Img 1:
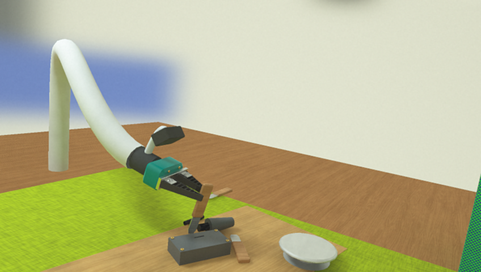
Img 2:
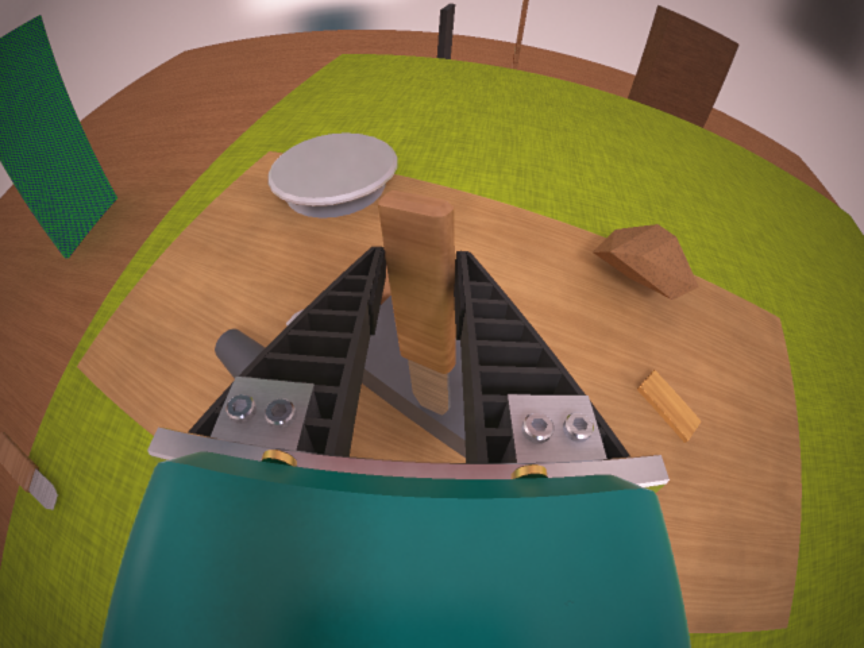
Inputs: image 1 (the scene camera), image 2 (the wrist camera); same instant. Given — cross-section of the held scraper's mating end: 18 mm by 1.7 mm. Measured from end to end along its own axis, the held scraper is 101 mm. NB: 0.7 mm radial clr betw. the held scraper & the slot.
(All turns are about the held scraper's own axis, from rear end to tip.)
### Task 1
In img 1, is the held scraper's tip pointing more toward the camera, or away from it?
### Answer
away
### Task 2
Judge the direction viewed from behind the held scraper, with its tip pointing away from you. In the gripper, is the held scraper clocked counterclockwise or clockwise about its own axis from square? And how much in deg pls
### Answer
clockwise, 29.6°
